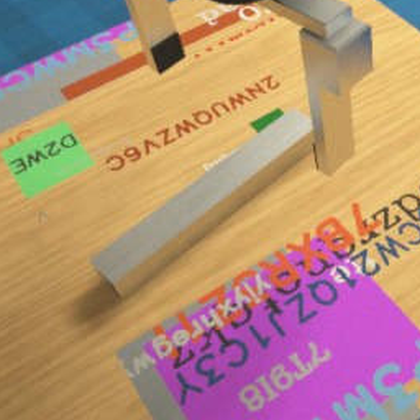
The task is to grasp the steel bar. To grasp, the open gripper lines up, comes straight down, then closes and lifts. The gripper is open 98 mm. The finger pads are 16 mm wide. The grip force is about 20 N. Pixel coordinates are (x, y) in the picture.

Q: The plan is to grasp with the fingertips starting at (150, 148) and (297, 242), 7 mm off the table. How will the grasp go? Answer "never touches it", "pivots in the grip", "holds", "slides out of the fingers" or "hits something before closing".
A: holds
